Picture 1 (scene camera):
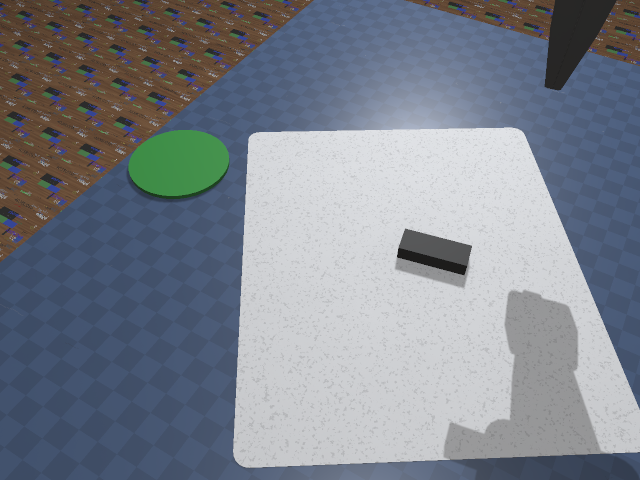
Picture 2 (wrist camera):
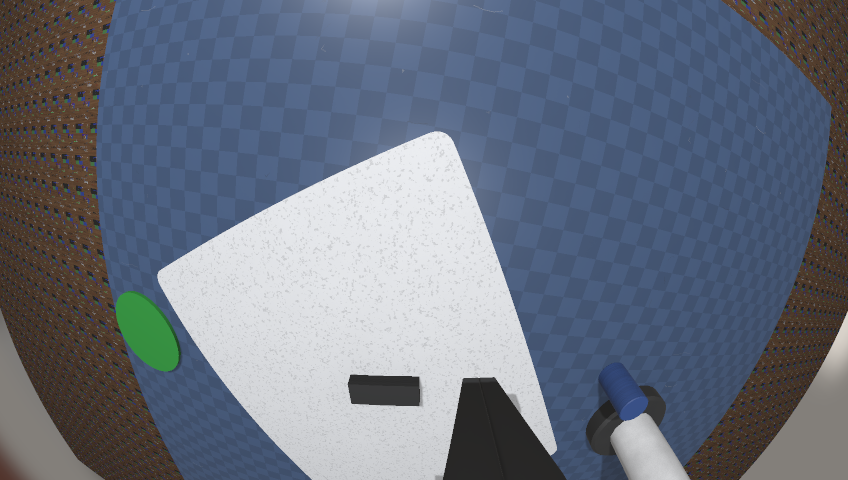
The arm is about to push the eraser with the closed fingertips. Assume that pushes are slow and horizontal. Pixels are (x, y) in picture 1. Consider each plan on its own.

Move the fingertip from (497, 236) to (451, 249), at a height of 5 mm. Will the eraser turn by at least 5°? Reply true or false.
true

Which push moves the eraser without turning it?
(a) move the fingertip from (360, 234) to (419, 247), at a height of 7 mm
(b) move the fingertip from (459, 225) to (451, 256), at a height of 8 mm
(a)

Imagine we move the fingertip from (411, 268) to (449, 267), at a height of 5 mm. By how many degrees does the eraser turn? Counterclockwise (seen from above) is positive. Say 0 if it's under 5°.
8

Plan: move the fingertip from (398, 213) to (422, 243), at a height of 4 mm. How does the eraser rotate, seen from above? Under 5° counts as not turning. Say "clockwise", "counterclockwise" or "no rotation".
counterclockwise

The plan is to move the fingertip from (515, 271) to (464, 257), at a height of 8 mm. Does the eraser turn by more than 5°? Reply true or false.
false

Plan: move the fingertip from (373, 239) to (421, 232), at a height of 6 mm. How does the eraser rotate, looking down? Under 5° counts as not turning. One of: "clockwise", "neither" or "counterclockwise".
clockwise

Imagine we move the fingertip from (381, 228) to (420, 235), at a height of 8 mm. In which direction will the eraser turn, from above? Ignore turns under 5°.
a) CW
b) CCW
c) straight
a

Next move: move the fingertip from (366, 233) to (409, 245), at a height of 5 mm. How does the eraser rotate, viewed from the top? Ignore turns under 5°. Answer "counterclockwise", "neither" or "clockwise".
neither
